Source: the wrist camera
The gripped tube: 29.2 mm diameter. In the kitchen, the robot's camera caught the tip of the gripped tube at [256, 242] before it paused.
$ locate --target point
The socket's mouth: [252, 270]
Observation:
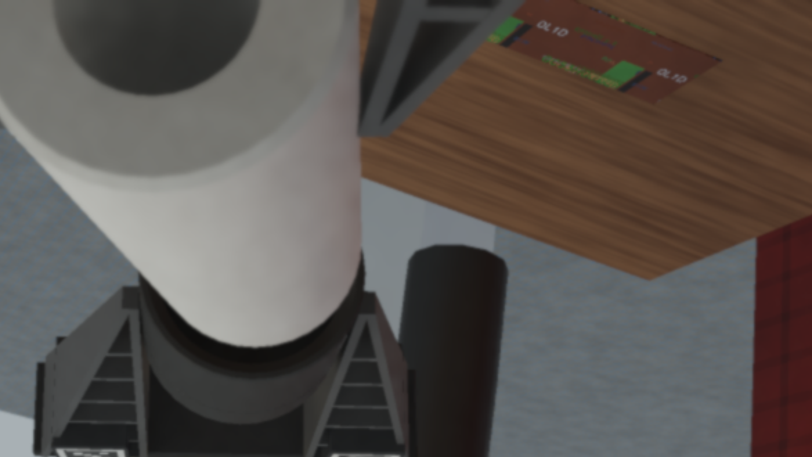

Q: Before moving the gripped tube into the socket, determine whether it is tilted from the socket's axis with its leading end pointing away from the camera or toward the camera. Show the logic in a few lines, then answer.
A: Leading end at [256, 242]
50 mm back along its center line: [213, 136]
If it were straight, that would be at [288, 77]
The difference has a component of 68.3 px toward the camera
At about 9.19 px/mm, that's 68.3 / 9.19 = 7.4 mm
Its tail end leans asin(7.4 / 50) = 9° that way, so its leading end points away from the camera
=> Away

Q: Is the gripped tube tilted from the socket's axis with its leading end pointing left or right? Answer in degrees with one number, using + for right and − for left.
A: 7

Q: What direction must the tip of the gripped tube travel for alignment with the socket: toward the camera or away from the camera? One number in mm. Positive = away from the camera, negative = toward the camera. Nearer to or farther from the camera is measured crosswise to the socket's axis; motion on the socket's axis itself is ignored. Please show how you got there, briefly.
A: Leading end at [256, 242], socket at [252, 270]
Gap along the axis ≈ 27.4 mm
Pushed straight in, it lands at [244, 299]
Its miss has a component of 30.3 px toward the camera
Scale that way ≈ 5.93 px/mm
Offset = 30.3 / 5.93 = 5.1 mm
=> 5.1
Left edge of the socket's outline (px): [161, 252]
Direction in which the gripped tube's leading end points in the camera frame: [0.13, 0.11, 0.98]
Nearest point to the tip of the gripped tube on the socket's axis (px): [264, 209]
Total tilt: 11°
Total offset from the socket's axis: 5.1 mm
